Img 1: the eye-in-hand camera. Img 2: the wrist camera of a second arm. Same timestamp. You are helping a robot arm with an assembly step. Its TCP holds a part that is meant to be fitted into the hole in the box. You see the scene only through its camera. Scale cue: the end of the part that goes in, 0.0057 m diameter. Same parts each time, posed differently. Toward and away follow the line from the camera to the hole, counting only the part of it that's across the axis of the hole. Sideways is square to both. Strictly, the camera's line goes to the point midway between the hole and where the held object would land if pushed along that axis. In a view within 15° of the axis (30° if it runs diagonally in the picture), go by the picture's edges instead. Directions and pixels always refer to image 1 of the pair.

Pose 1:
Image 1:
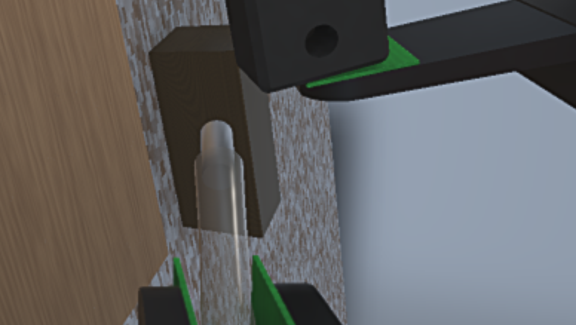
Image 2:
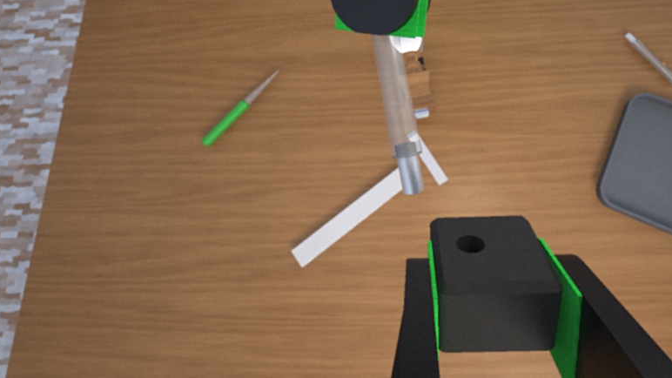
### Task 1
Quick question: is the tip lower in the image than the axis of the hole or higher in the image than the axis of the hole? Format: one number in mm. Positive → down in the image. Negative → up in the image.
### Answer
17
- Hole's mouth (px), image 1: (321, 41)

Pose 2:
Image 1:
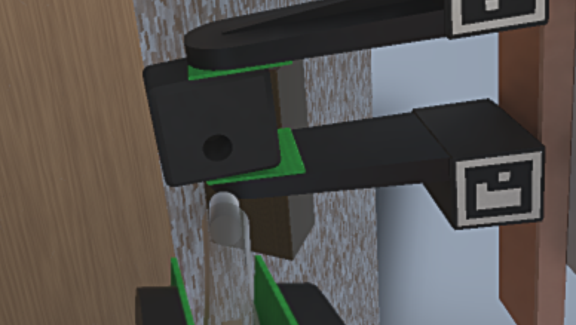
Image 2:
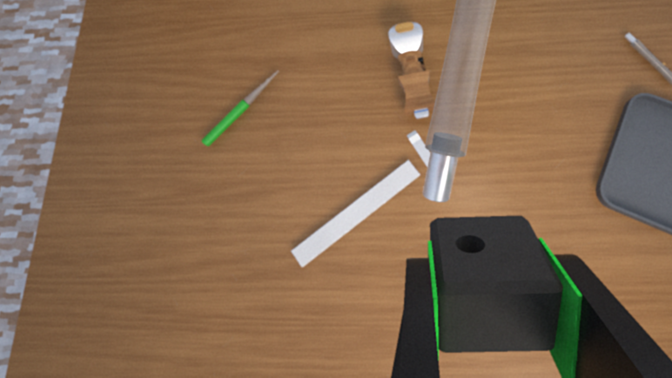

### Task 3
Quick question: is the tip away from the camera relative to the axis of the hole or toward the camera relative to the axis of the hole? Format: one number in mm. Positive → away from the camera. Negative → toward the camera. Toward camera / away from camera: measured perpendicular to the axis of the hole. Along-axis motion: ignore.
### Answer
7
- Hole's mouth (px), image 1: (217, 148)

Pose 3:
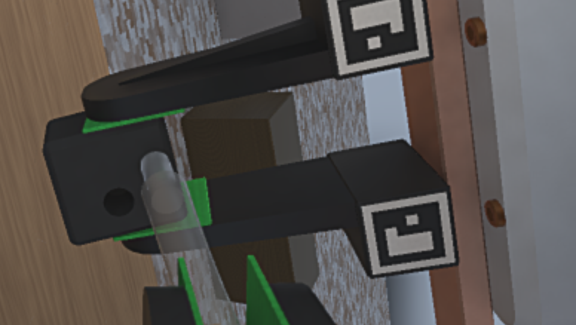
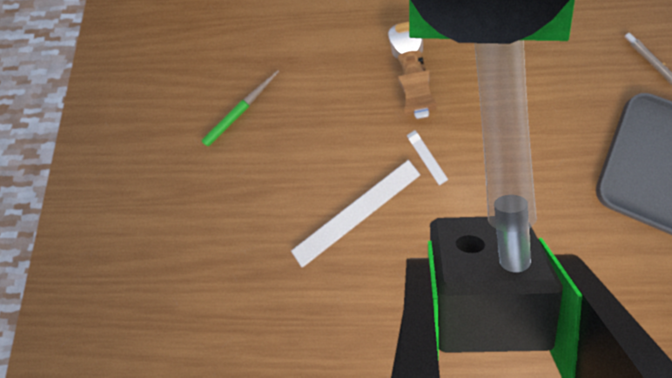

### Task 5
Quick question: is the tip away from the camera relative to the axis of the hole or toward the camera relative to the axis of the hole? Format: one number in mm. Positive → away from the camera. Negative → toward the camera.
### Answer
-7
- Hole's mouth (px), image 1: (118, 202)

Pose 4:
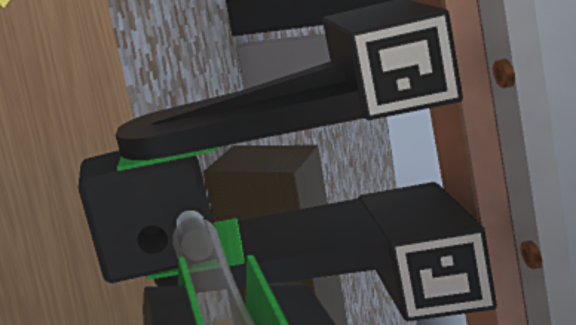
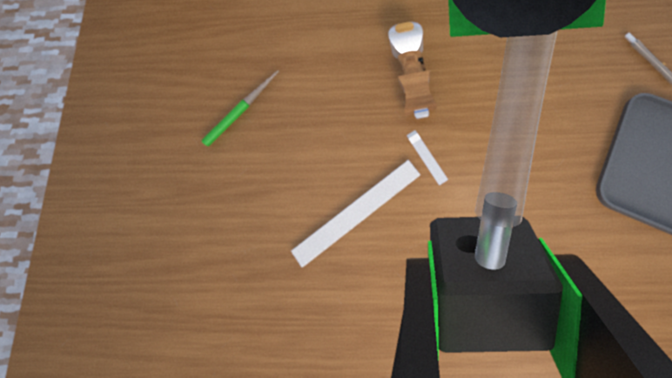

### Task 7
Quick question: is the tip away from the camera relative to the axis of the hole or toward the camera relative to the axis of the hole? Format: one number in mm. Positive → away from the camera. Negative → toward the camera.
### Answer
-2
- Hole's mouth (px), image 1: (152, 239)

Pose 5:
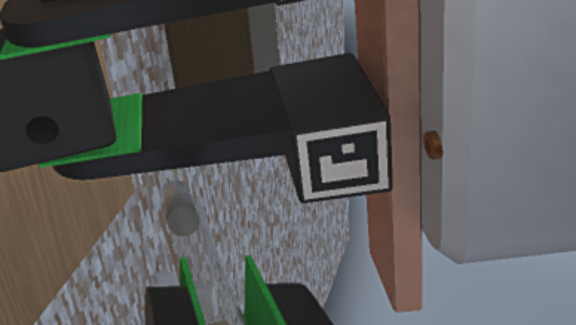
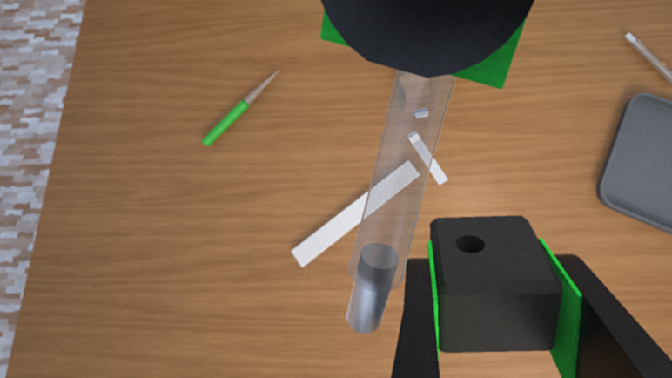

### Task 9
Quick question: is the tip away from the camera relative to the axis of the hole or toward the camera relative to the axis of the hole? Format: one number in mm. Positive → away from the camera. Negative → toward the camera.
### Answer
17
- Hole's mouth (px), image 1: (42, 130)
